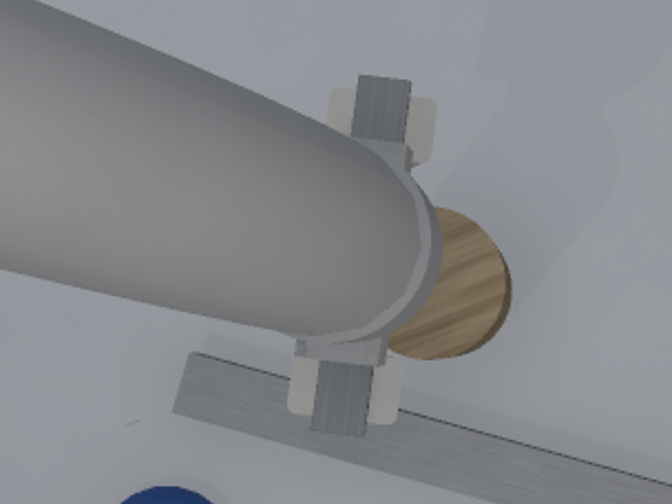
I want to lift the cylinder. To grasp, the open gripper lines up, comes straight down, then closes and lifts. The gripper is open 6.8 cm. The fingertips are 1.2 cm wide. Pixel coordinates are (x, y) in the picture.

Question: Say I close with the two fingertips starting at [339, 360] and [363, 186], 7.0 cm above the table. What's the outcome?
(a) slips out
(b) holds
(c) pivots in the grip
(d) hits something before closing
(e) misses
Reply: a
